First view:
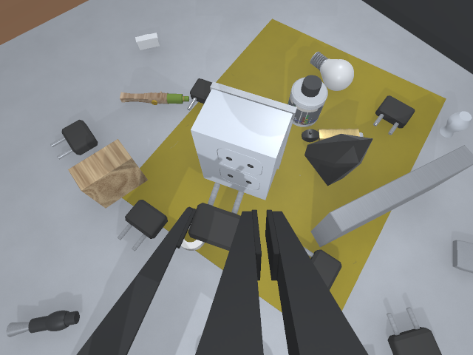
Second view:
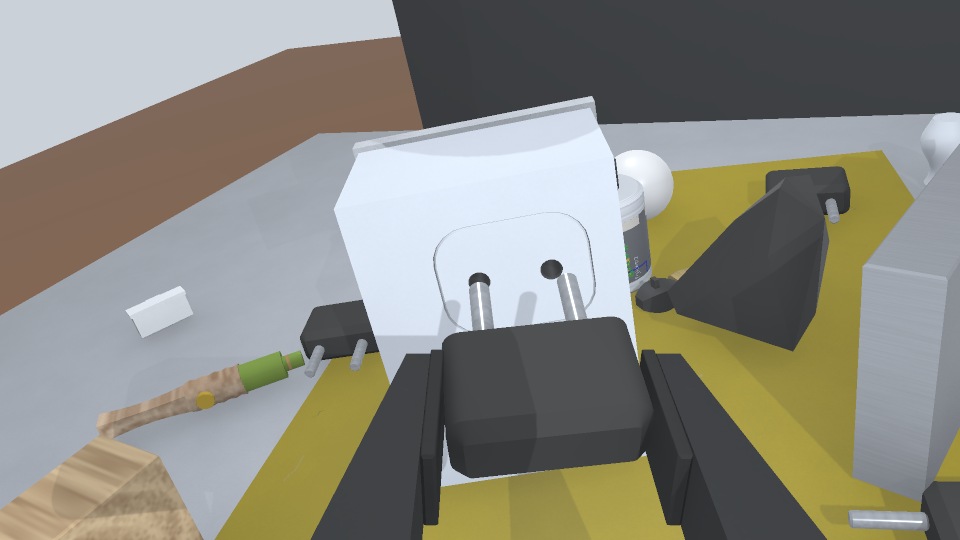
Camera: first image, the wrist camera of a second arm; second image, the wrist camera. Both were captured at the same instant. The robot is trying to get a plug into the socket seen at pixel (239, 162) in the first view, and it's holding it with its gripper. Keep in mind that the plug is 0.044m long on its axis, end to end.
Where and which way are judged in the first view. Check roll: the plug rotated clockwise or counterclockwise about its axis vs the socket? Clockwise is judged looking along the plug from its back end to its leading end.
Clockwise
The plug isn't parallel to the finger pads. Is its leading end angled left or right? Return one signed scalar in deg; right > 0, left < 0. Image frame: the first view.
-4
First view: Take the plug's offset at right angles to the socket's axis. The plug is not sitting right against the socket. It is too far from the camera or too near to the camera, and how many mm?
Too near to the camera, by 14 mm.
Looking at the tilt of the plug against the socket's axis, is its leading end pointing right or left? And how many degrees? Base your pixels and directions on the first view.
Left, 4°
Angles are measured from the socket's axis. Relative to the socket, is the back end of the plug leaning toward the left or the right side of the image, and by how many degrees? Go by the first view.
Toward the right side, 4 degrees
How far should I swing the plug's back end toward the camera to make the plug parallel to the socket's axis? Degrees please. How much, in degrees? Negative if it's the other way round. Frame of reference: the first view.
12
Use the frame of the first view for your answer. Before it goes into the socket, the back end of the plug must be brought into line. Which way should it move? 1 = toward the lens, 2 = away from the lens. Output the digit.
1
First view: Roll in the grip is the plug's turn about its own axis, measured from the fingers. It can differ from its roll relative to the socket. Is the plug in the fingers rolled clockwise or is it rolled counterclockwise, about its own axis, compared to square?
Counterclockwise
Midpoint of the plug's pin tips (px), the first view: [229, 187]
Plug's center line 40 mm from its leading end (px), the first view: [211, 238]
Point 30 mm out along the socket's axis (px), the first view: [226, 193]
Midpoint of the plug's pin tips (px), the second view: [522, 283]
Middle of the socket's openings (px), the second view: [515, 275]
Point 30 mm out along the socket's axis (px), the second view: [521, 340]
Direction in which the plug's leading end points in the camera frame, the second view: [-0.07, -0.64, 0.76]
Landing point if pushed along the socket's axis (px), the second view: [516, 228]
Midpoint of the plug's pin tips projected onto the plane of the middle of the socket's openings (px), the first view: [242, 156]
